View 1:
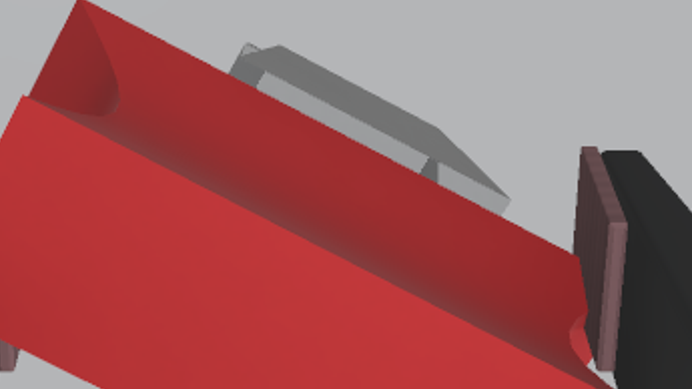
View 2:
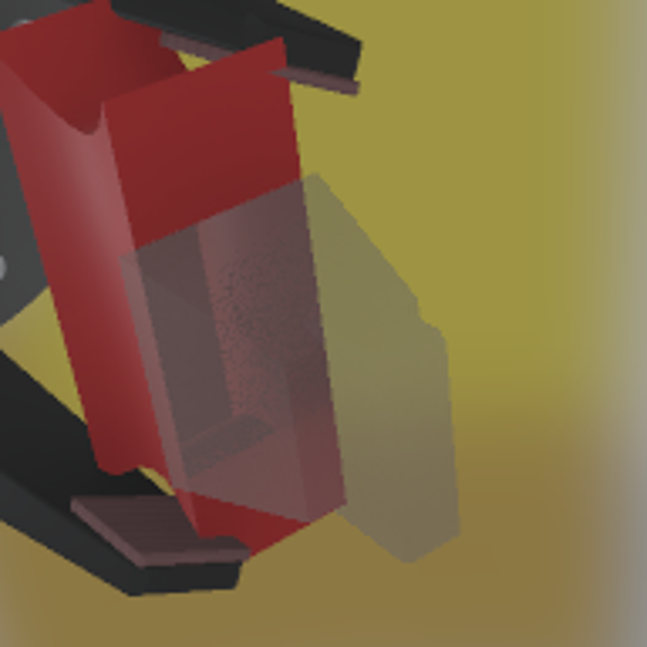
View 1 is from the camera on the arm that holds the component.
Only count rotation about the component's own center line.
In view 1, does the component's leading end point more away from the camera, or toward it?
Away
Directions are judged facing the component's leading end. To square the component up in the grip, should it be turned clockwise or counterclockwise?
Clockwise
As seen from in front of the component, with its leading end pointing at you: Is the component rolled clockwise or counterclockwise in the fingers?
Counterclockwise
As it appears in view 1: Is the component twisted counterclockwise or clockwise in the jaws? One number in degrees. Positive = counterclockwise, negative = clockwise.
-28
